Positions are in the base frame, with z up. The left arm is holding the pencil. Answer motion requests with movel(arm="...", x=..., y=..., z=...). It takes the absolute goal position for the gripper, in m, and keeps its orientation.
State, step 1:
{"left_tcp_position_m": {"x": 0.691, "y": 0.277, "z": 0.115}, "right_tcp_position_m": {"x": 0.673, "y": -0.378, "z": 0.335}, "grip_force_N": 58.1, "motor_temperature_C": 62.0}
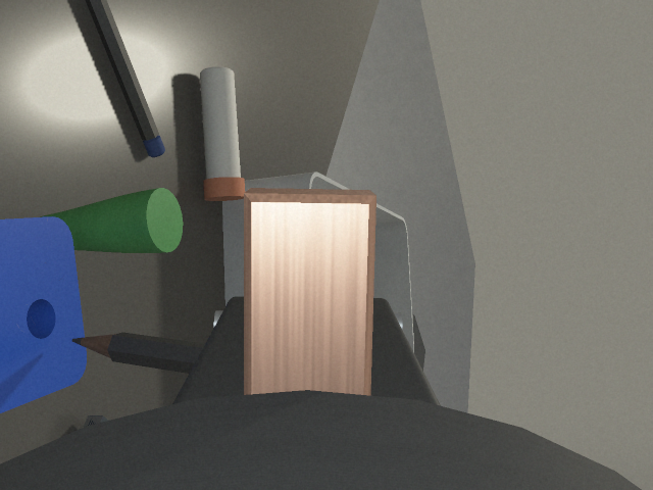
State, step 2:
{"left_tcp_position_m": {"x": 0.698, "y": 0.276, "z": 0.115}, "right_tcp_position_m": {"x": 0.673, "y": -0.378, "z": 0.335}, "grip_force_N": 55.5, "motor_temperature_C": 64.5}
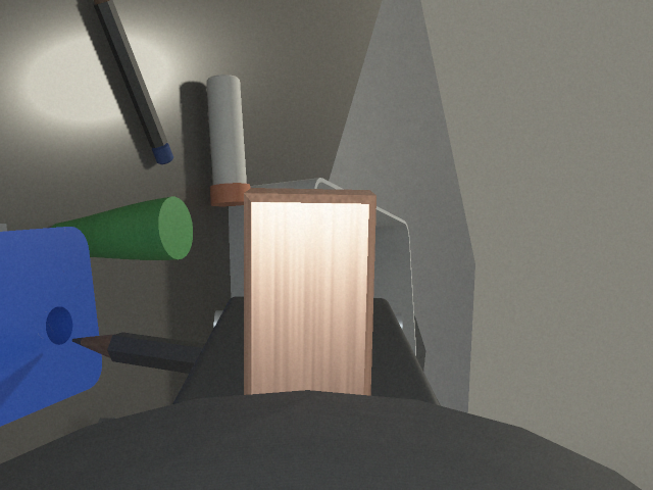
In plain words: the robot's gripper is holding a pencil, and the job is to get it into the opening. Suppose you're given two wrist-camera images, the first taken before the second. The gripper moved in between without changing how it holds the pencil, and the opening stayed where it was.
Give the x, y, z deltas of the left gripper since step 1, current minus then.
{"x": 0.007, "y": -0.001, "z": 0.000}
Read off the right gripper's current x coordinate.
0.673 m
